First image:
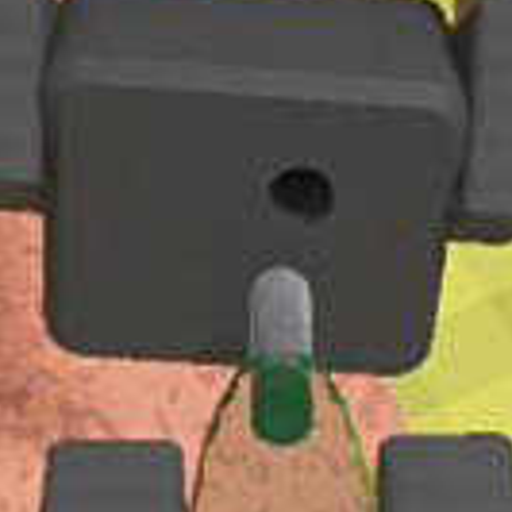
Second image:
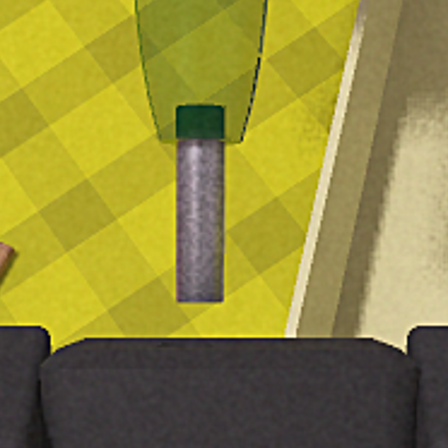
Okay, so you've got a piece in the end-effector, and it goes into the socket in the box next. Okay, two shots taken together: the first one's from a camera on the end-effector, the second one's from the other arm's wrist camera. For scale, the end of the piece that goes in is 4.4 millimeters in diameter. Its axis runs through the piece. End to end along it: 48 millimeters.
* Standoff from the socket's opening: 4 mm

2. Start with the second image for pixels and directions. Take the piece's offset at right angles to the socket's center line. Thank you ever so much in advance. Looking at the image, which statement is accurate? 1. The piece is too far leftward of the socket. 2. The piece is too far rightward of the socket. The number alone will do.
2

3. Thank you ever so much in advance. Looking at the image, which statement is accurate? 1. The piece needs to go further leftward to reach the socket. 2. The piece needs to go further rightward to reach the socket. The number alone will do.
1
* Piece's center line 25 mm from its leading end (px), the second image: (201, 18)
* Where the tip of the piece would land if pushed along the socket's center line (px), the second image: (200, 341)
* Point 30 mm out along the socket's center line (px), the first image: (310, 427)
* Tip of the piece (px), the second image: (200, 302)
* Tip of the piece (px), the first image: (280, 292)
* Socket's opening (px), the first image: (301, 197)

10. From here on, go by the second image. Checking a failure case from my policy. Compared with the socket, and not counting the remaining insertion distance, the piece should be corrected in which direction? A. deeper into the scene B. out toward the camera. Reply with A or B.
B

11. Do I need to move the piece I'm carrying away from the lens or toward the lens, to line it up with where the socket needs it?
I need to move it toward the lens.
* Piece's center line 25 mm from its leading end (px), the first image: (282, 484)
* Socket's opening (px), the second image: (185, 345)
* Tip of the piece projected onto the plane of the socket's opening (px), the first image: (279, 268)
